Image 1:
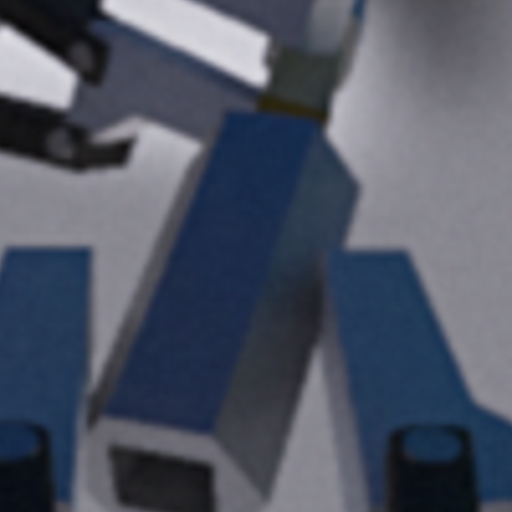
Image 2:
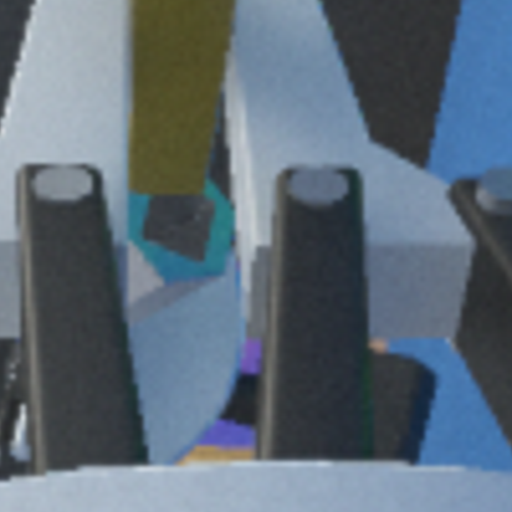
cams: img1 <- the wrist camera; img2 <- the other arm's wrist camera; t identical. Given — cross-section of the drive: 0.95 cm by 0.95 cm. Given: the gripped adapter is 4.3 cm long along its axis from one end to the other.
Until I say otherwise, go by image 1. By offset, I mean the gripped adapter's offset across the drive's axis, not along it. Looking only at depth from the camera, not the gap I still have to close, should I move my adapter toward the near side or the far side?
Toward the far side.
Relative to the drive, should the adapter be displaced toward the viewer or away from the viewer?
Away from the viewer
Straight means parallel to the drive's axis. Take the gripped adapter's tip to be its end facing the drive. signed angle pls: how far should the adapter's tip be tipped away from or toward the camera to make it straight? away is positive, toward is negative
+26°
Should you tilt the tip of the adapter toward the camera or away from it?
away
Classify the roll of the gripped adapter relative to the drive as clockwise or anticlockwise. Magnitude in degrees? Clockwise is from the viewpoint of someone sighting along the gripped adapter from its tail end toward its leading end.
14° anticlockwise
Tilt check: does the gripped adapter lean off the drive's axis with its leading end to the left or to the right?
Right
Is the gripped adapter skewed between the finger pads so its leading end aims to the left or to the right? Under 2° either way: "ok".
Right
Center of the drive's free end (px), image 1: (285, 138)
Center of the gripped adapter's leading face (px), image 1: (275, 172)
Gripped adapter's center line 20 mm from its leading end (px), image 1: (229, 303)
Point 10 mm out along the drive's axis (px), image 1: (279, 160)
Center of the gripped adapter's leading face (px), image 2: (179, 219)
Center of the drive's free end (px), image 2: (166, 156)
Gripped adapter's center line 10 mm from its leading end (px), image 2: (144, 241)
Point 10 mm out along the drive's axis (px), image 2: (164, 185)
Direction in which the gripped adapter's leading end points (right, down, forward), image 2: [0.44, -0.46, -0.77]
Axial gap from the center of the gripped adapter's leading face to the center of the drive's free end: 23.1 mm
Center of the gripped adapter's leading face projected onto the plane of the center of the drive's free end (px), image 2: (187, 157)
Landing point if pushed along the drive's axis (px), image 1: (290, 120)
